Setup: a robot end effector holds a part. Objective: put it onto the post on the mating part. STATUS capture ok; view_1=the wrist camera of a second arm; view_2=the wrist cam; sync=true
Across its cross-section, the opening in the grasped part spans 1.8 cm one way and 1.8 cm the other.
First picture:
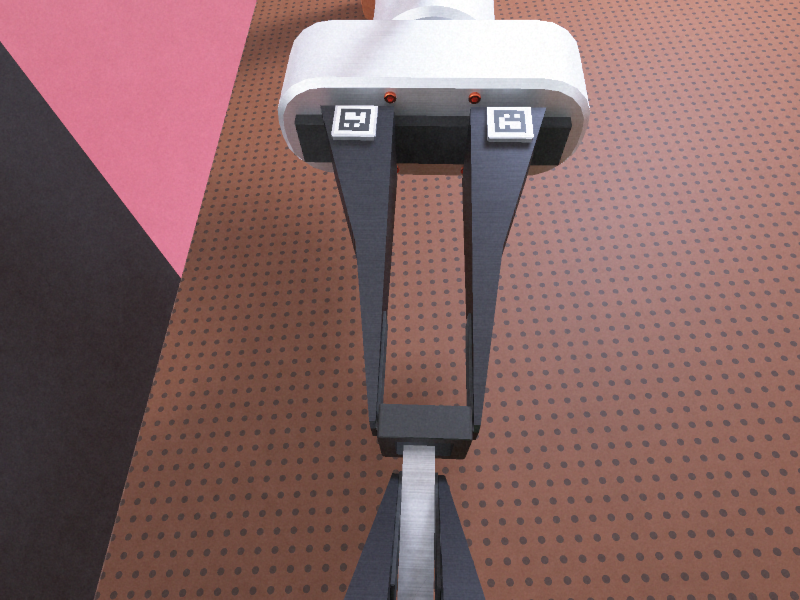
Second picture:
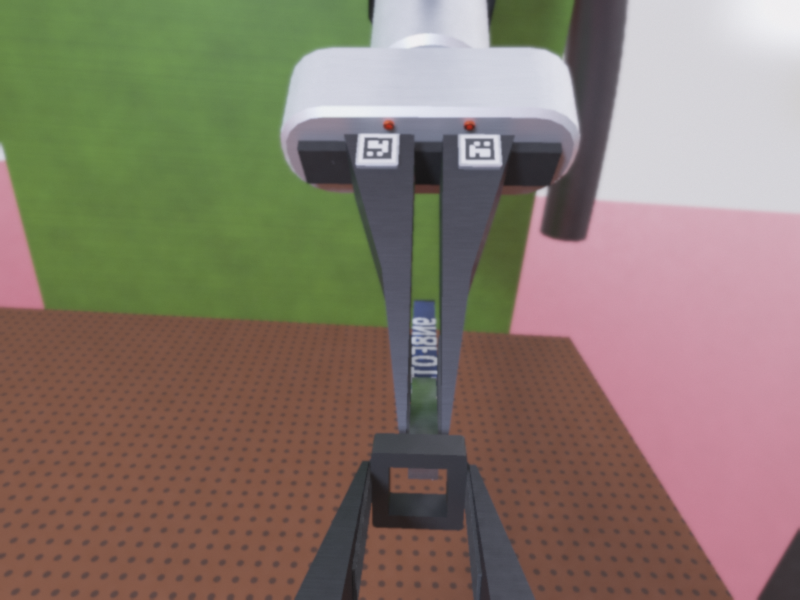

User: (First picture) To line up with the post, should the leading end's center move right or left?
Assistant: left
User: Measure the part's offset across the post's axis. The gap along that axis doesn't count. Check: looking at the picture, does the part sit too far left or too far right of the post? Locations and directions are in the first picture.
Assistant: Too far right
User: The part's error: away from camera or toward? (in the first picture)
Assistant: Away from the camera.
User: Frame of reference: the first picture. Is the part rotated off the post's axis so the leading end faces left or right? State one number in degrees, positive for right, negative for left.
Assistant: 0
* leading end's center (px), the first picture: (423, 449)
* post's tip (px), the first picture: (419, 448)
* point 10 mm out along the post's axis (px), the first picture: (419, 417)
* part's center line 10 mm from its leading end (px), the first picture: (424, 418)
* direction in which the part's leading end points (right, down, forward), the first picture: [-0.04, 0.88, -0.47]
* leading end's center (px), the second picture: (418, 470)
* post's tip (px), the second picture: (423, 467)
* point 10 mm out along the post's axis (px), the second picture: (423, 488)
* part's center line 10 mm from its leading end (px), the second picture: (418, 492)
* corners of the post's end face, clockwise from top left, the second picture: (408, 453), (439, 454), (438, 479), (408, 478)
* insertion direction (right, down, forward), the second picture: [0.05, -0.35, 0.93]
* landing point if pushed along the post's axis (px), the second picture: (418, 470)
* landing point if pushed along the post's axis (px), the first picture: (423, 449)
